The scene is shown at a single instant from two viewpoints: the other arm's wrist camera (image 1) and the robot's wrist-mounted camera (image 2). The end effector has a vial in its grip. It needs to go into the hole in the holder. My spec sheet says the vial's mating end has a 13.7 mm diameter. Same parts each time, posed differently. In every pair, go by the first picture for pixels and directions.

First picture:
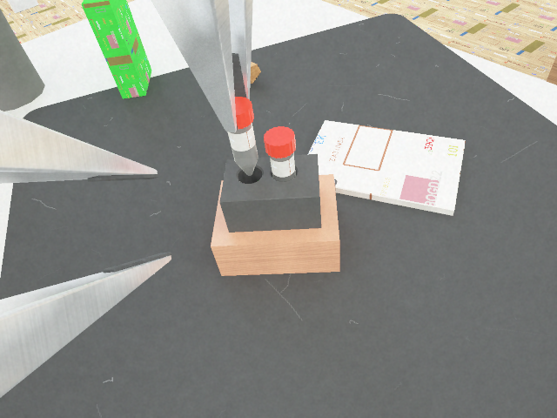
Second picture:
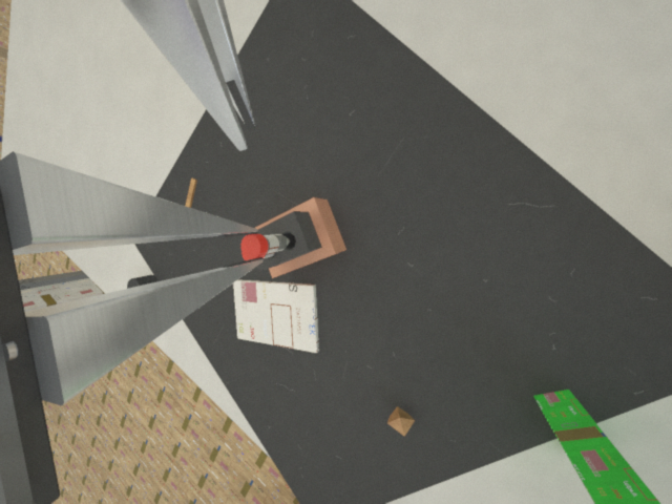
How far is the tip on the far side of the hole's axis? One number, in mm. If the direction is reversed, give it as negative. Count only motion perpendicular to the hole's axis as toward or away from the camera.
0.0
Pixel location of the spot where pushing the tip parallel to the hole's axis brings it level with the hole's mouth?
(249, 174)
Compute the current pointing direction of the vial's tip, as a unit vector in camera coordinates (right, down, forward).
[0.11, 0.67, 0.74]

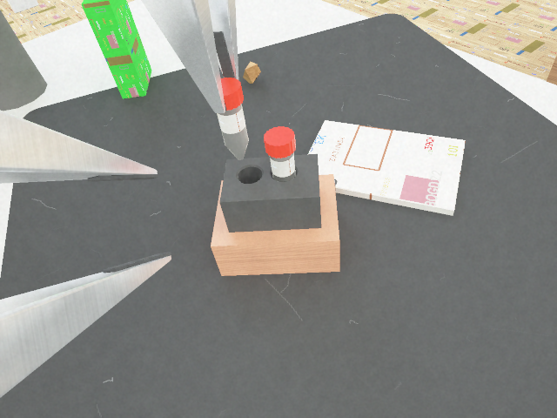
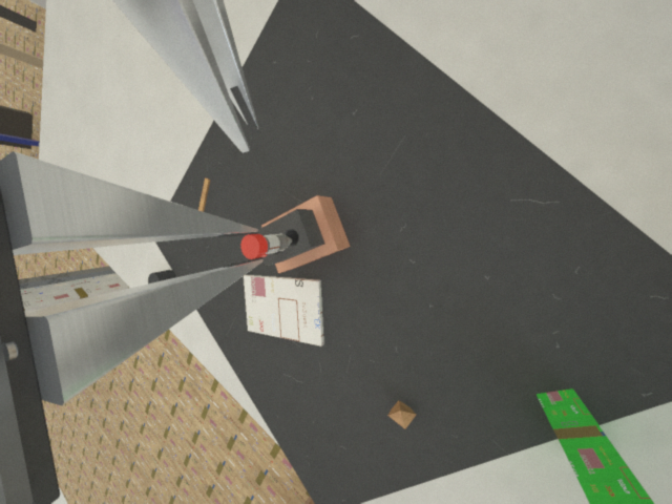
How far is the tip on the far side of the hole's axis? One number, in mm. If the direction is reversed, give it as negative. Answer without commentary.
4.4
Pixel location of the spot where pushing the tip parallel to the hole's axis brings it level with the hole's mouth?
(243, 170)
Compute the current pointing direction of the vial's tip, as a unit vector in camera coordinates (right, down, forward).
[0.11, 0.67, 0.74]

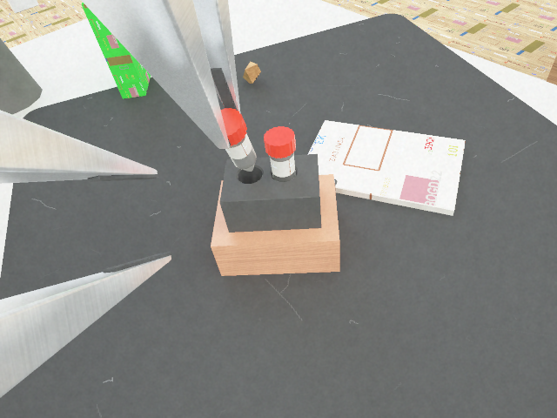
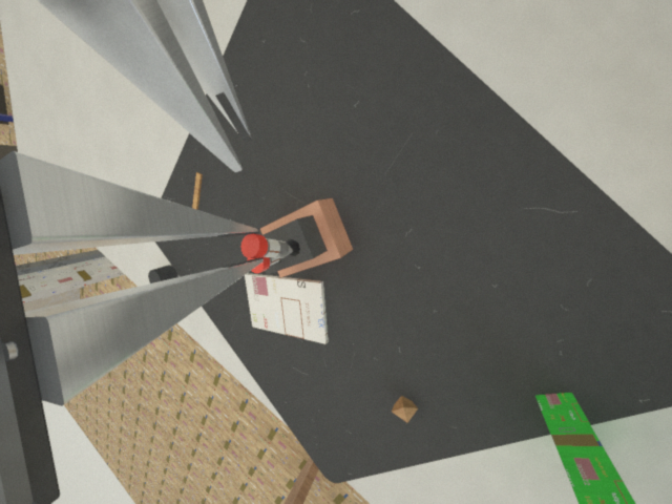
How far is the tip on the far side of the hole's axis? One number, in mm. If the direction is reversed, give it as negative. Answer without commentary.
1.4
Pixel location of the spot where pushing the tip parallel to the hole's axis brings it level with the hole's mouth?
(251, 172)
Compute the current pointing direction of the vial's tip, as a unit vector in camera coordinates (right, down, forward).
[0.20, 0.40, 0.89]

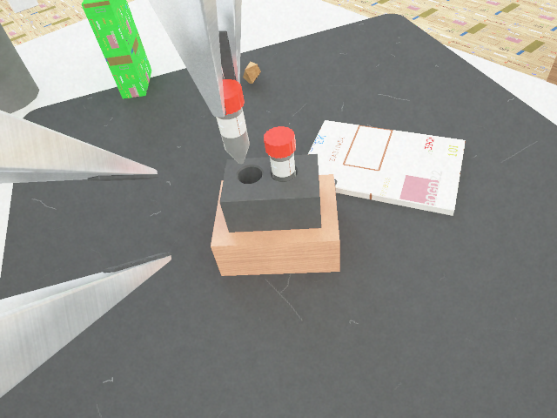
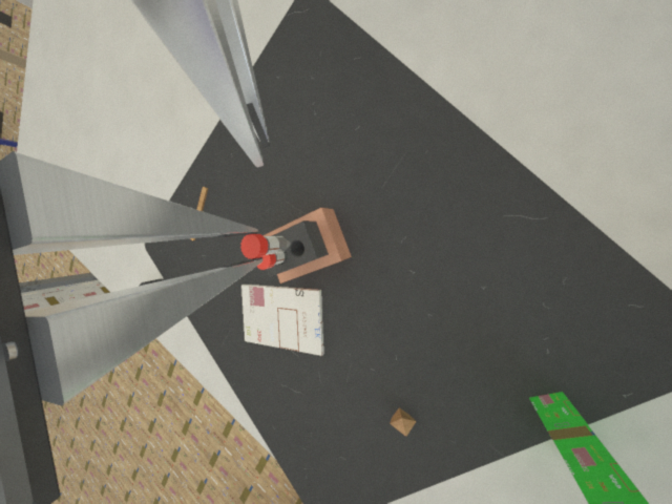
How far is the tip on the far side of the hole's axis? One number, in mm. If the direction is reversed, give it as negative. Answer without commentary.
-4.6
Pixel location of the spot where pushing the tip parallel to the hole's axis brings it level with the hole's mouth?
(245, 180)
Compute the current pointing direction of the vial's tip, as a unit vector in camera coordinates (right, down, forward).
[0.11, 0.64, 0.76]

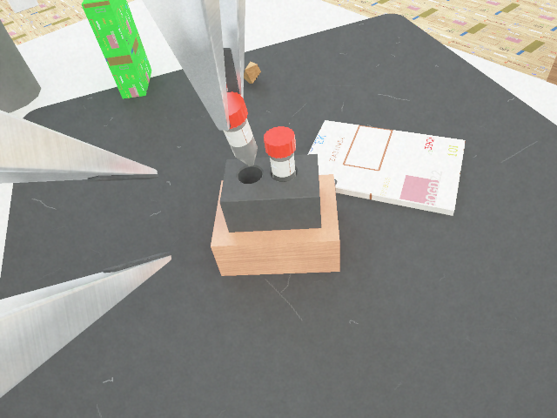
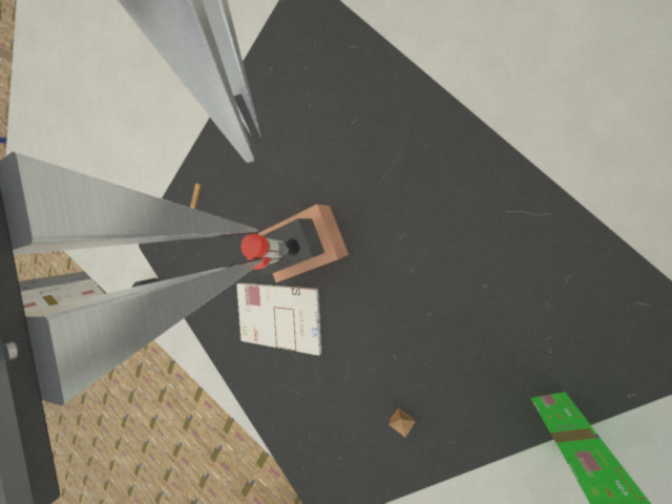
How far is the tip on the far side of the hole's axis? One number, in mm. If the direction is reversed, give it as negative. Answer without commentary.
0.9
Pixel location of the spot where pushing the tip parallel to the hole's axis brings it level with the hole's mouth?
(252, 172)
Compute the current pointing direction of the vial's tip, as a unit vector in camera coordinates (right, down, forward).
[0.20, 0.53, 0.82]
